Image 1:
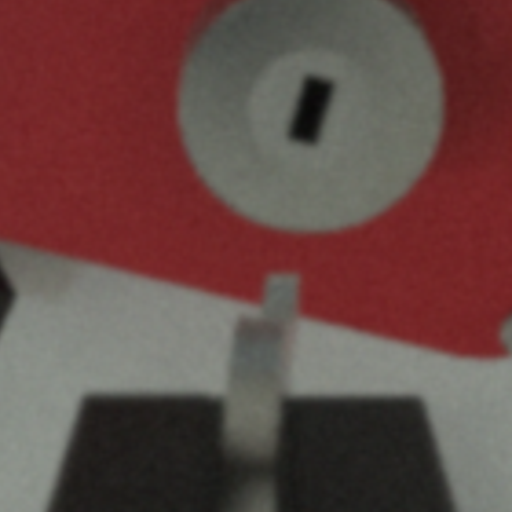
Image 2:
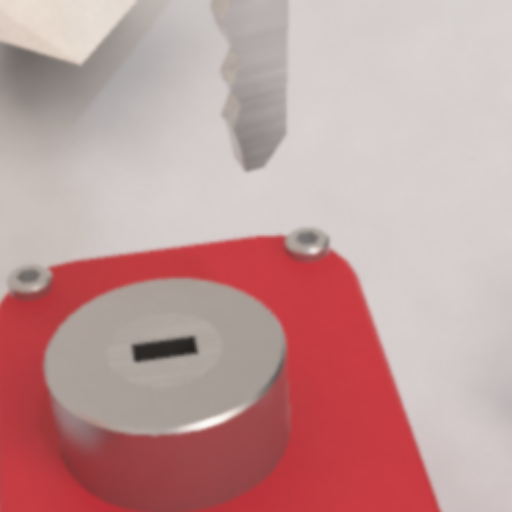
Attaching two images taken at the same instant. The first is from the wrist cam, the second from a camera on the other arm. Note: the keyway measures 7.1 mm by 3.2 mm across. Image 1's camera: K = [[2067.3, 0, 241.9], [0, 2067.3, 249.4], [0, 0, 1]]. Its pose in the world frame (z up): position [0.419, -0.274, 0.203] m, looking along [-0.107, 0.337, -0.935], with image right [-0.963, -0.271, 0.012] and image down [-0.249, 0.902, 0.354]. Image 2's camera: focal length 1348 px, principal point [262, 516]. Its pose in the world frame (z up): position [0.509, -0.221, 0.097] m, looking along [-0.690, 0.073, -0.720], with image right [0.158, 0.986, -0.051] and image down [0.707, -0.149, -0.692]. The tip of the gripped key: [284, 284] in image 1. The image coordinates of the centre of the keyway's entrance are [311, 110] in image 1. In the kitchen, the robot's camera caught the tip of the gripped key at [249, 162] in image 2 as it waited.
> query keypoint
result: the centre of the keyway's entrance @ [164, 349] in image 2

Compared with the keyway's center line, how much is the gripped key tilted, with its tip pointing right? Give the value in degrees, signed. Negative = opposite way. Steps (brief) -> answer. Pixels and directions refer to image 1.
Tip at [284, 284]
30 mm back along its center line: [261, 431]
If it were straight, that would be at [296, 425]
The difference has a component of 35.2 px left
At about 12.78 px/mm, that's 35.2 / 12.78 = 2.8 mm
Its tail end leans asin(2.8 / 30) = 5° that way, so its tip points right
So: 5

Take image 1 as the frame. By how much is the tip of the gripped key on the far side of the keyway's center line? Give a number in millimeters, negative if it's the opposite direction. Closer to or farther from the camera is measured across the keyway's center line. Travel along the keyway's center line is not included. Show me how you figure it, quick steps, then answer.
Image 1: tip at [284, 284], keyway at [311, 110]
Image 2: tip at [249, 162], keyway at [164, 349]
Let g be the gap along the axis, d the offset away from image 1's camera, and s the offset to the right in image 1
s ≈ -4.4 mm
In image 1 it looks 15.3 mm out along the axis: 0.29 g + 0.96 d + 0.03 s = 15.3
In image 2 it looks 16.9 mm out along the axis: 0.78 g + 0.25 d + 0.57 s = 16.9
Solving: g = 21.8 mm, d = 9.5 mm
So: 9.5

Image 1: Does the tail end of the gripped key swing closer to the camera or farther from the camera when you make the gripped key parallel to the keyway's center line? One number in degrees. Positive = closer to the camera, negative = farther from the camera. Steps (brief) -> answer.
Tip at [284, 284]
30 mm back along its center line: [261, 431]
If it were straight, that would be at [296, 425]
The difference has a component of 2.1 px farther from the camera
At about 11.57 px/mm, that's 2.1 / 11.57 = 0.2 mm
Its tail end leans asin(0.2 / 30) = 0° that way
So: 0

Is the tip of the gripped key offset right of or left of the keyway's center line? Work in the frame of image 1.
Left

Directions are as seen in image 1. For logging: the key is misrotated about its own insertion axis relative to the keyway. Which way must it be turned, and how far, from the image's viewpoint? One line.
clockwise 15 degrees

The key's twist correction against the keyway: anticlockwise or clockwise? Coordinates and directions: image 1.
The twist correction is clockwise.

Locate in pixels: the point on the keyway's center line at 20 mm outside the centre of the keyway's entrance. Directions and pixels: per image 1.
[320, 174]

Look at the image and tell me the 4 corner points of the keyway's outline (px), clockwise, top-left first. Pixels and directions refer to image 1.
[305, 73], [336, 81], [316, 146], [285, 138]

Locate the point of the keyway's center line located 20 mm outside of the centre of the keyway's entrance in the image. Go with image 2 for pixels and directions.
[143, 190]

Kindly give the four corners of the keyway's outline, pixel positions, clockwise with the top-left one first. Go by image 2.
[131, 344], [195, 335], [198, 354], [133, 363]

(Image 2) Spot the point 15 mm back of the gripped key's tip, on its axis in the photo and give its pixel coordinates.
[248, 20]

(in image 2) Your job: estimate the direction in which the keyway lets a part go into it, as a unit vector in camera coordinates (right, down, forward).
[0.05, 0.69, 0.72]

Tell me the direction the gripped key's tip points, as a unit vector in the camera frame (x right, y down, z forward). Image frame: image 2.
[0.00, 0.64, 0.77]

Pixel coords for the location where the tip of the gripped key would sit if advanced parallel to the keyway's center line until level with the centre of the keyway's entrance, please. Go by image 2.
[260, 338]

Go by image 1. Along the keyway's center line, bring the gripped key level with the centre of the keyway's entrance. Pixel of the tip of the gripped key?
[277, 204]

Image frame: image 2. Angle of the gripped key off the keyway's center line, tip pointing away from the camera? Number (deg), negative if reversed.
5

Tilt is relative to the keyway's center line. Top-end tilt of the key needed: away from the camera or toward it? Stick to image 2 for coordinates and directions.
The top end needs tilting 5° away from the camera.

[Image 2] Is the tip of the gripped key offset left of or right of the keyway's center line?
Right

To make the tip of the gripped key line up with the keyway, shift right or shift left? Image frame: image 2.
Left
